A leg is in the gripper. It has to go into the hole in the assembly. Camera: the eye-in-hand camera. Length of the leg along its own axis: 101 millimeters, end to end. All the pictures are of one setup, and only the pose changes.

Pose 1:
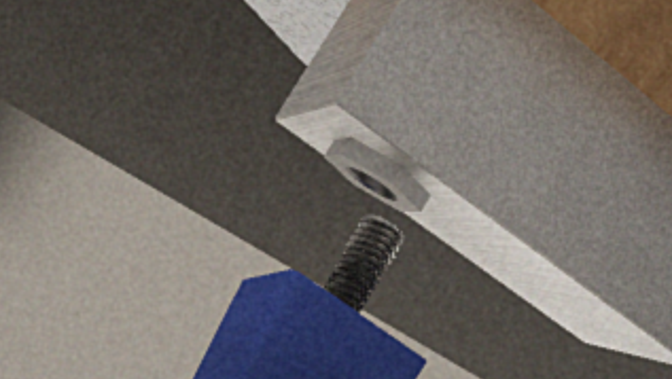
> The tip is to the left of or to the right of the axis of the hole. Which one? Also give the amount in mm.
right, 6 mm
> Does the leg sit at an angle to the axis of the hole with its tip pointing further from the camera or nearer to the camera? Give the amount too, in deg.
further, 9°
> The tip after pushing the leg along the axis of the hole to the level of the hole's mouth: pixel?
(402, 197)

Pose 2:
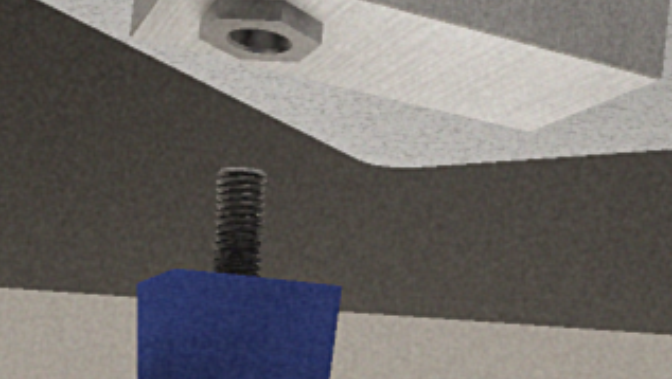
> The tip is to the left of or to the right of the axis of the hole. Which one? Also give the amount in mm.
0 mm
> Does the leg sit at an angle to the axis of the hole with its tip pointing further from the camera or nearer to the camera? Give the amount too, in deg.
nearer, 1°
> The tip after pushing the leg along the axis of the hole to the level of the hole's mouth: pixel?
(256, 54)

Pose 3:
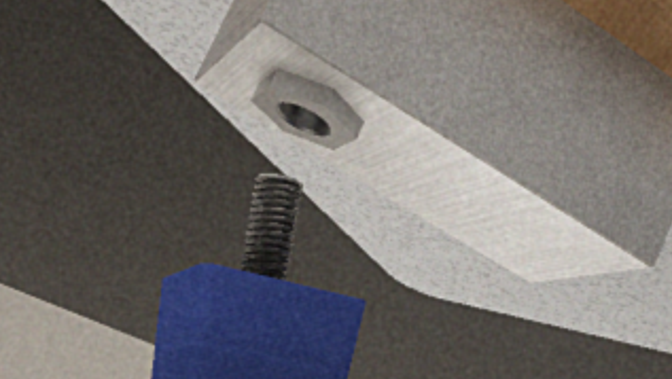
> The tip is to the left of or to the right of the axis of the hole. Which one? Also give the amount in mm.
right, 1 mm
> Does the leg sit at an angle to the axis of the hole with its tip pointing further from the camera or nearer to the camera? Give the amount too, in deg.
nearer, 2°
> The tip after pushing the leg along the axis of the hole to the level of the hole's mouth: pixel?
(311, 113)

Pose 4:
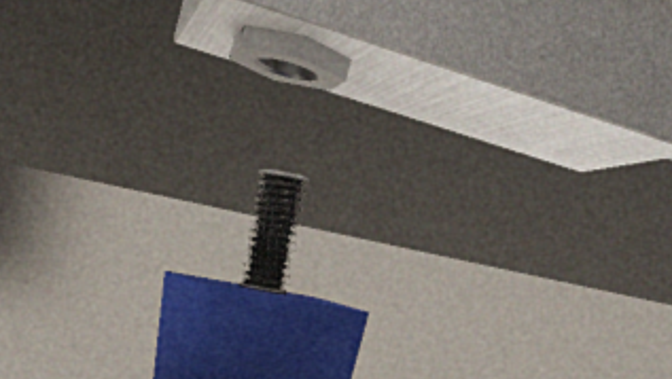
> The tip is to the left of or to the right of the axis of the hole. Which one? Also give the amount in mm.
right, 4 mm
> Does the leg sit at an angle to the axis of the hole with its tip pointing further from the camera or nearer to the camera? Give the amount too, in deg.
nearer, 3°
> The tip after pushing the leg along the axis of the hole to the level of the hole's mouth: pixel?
(310, 71)

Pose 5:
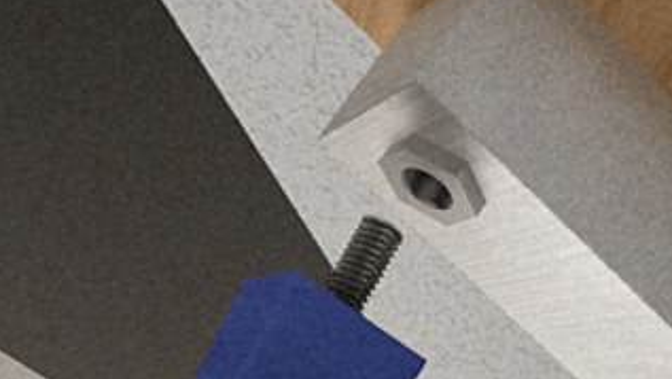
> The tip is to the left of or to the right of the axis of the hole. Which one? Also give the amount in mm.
left, 2 mm
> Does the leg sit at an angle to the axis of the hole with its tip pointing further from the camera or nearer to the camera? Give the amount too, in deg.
nearer, 6°
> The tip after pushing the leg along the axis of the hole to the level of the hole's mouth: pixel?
(416, 181)

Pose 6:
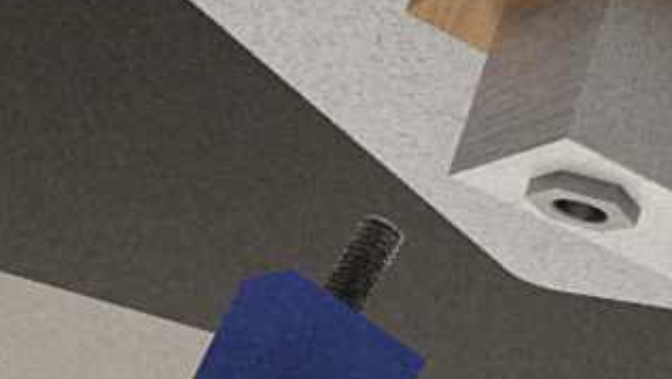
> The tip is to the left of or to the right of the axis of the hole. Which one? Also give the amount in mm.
left, 30 mm
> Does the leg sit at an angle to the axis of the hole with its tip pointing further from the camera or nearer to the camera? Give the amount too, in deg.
further, 6°
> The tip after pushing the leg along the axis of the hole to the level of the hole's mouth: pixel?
(412, 142)

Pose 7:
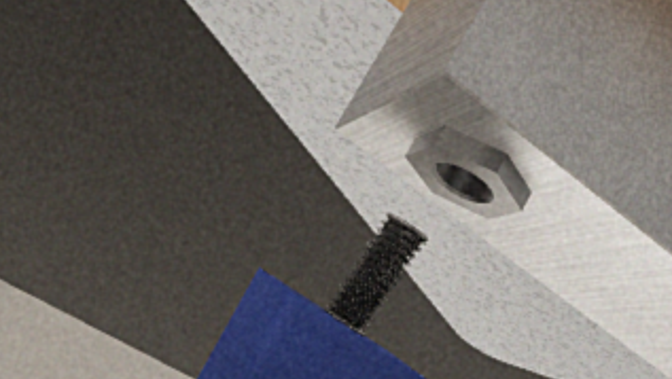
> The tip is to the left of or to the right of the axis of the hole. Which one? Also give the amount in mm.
left, 4 mm
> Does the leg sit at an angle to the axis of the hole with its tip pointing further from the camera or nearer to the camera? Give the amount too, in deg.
nearer, 14°
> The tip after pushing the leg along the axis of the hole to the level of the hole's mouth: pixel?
(433, 182)

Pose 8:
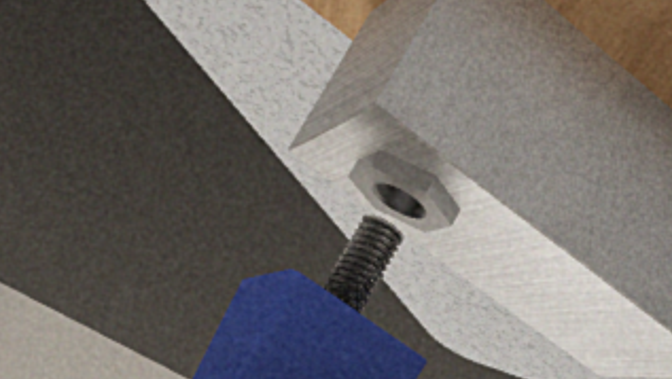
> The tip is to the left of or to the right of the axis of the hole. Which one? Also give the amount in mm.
0 mm
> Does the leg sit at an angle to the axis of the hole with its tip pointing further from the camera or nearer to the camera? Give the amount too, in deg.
0°
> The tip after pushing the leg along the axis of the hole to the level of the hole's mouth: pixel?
(399, 201)
